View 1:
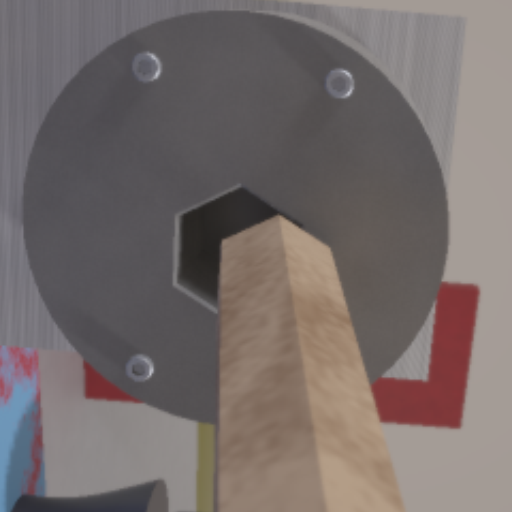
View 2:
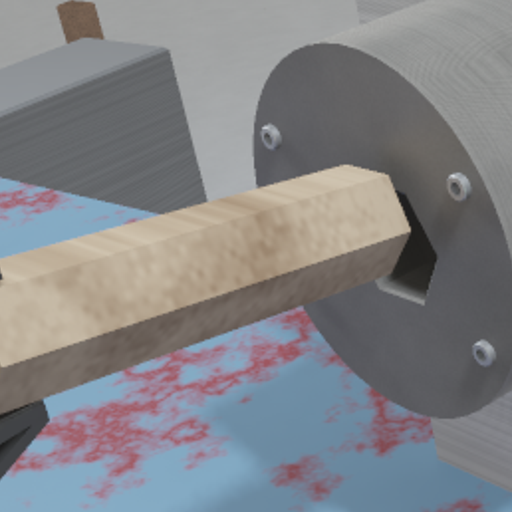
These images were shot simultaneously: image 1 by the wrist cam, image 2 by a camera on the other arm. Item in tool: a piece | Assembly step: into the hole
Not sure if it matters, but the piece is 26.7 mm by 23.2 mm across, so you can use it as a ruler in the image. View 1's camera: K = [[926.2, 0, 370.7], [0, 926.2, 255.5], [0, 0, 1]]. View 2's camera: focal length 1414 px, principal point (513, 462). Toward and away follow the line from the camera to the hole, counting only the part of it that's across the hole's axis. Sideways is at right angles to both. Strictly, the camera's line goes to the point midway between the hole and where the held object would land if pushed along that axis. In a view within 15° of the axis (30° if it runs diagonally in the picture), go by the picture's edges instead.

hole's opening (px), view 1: (237, 255)
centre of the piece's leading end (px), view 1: (273, 273)
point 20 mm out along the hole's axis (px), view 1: (223, 281)
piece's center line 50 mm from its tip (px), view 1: (287, 388)
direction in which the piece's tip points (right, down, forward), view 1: [-0.14, -0.37, 0.92]
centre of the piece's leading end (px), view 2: (368, 219)
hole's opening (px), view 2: (391, 243)
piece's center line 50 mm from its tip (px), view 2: (196, 273)
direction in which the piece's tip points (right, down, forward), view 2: [0.63, -0.34, 0.70]
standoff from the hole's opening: 6.4 mm
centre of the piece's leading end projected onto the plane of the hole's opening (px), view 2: (389, 209)
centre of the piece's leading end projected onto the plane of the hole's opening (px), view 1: (276, 265)
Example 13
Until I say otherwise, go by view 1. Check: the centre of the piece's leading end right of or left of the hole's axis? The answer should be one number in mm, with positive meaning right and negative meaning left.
8.7
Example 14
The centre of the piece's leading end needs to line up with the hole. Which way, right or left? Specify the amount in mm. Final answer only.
left, 8.7 mm
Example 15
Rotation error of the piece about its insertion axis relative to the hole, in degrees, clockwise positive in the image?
+2
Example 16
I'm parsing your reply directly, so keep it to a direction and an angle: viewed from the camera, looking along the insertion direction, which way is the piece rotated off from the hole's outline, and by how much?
clockwise 2°
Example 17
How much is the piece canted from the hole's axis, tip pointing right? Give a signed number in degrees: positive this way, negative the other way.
-11
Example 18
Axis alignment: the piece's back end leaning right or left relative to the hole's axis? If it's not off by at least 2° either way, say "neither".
right
